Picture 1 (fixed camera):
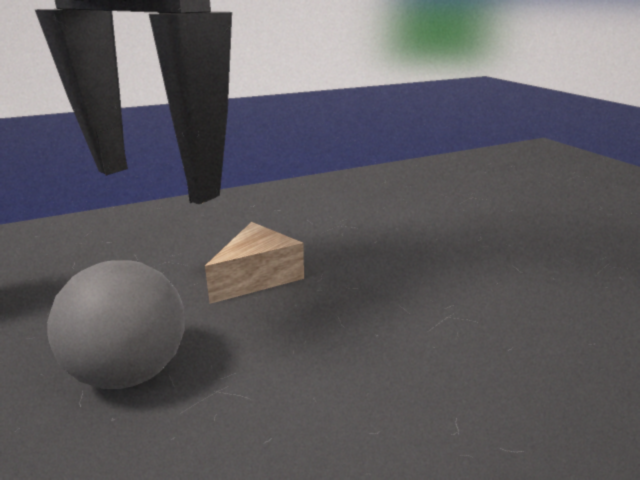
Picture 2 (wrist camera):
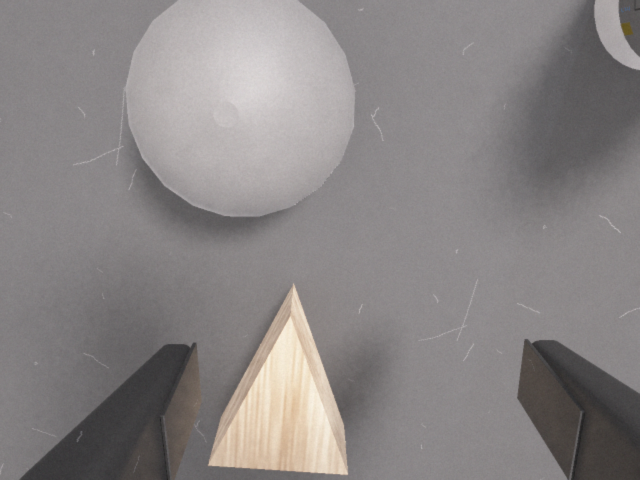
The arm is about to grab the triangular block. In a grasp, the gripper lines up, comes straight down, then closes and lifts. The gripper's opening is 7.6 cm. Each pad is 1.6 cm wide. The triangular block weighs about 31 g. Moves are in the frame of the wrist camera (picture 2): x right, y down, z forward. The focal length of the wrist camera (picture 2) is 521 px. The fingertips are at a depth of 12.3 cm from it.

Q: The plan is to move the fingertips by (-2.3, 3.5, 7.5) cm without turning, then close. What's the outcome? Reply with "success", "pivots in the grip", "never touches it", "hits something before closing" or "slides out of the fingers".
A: success
